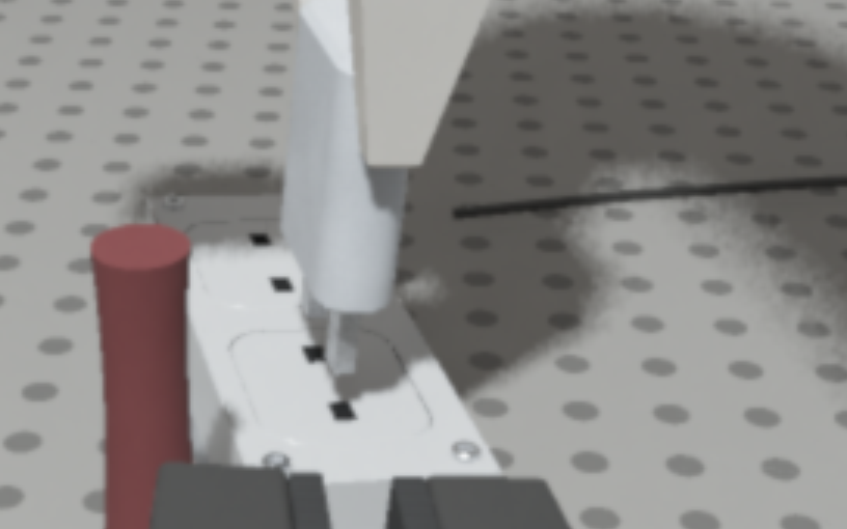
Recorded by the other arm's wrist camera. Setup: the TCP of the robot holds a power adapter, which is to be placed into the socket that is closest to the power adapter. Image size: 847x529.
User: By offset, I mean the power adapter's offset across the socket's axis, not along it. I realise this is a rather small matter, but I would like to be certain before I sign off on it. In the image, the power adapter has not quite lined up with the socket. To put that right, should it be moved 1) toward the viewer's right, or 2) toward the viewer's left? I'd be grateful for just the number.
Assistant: 1

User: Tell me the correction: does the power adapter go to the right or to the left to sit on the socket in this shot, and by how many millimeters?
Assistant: To the right, 1.4 millimeters

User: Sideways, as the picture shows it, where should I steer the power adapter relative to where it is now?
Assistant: Further right
